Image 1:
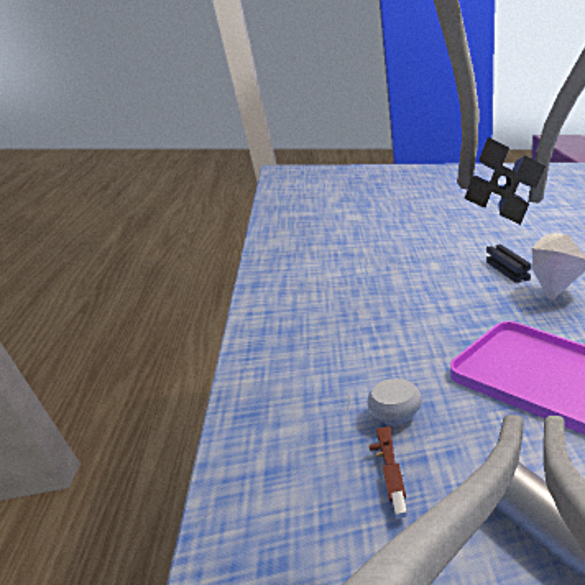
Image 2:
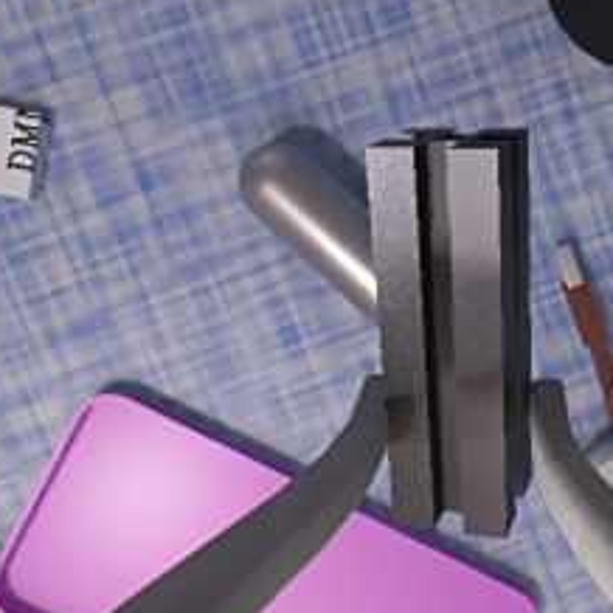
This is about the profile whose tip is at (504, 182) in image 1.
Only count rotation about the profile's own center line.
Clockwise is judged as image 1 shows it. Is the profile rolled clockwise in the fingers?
yes
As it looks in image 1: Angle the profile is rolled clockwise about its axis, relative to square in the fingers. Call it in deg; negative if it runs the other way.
+14
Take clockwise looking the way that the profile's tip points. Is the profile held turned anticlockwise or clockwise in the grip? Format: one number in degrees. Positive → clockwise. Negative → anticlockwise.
-14
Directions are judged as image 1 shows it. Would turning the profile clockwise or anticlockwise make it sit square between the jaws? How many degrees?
anticlockwise, 14 degrees
